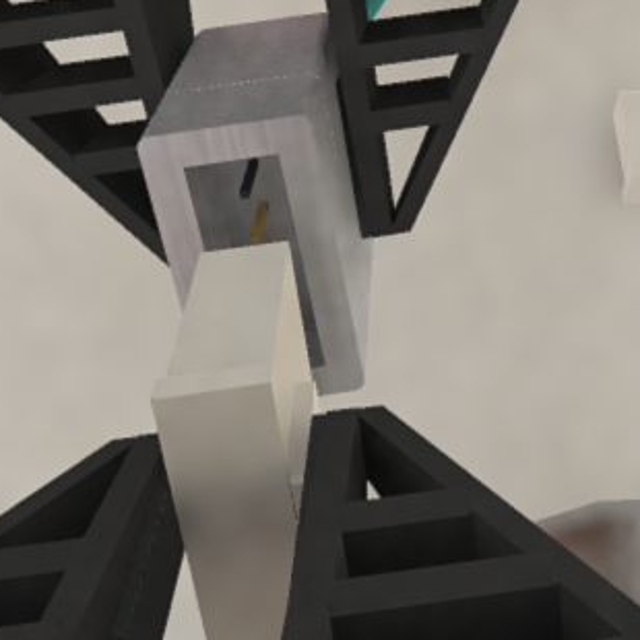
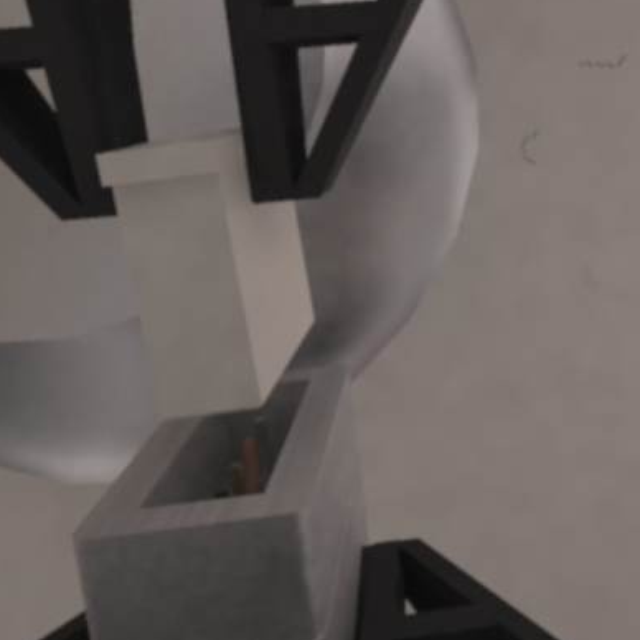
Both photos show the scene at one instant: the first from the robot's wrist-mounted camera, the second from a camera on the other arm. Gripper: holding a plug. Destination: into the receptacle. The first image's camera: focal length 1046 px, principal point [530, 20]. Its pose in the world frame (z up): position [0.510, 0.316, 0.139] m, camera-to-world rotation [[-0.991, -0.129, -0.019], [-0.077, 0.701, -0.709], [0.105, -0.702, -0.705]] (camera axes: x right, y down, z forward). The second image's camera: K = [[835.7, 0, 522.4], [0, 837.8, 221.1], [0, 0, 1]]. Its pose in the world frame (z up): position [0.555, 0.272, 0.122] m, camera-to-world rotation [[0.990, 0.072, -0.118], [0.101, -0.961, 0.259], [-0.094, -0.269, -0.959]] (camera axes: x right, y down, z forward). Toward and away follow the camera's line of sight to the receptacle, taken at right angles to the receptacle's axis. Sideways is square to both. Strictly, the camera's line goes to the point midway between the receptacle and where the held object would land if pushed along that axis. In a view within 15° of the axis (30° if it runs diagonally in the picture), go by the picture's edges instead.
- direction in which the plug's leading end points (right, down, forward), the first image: [-0.15, -0.33, 0.93]
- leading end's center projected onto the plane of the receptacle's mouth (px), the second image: [255, 405]
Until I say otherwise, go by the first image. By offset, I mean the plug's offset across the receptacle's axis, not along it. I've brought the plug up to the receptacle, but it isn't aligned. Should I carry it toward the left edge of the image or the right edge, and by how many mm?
The left edge, 1.9 mm
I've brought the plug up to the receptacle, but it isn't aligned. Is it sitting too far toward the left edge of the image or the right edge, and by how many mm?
The right edge, 1.9 mm
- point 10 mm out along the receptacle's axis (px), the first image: [238, 349]
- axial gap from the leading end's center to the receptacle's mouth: 3.3 mm
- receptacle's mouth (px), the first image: [257, 271]
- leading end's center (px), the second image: [250, 366]
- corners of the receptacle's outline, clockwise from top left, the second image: [221, 389], [310, 379], [264, 493], [138, 509]
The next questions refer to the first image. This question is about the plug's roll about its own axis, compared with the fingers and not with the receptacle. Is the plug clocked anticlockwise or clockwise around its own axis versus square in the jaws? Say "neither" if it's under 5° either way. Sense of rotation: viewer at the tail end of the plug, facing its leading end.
neither
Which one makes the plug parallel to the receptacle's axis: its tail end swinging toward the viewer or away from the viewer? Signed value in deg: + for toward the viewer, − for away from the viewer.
-1
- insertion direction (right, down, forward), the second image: [0.08, 0.98, 0.16]
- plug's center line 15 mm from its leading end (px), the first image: [244, 489]
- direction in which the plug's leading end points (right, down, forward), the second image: [0.12, 0.98, 0.18]
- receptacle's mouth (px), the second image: [239, 433]
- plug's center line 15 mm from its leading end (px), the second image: [214, 177]
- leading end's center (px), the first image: [264, 351]
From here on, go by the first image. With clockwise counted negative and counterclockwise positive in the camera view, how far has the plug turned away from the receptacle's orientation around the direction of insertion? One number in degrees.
-3°
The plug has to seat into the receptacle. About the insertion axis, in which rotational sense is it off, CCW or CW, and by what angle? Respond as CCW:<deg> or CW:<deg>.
CW:3
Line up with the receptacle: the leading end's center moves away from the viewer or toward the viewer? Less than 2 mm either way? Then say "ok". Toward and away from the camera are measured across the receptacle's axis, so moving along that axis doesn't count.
toward
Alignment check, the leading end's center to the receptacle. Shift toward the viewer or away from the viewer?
toward
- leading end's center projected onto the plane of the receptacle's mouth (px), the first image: [269, 326]
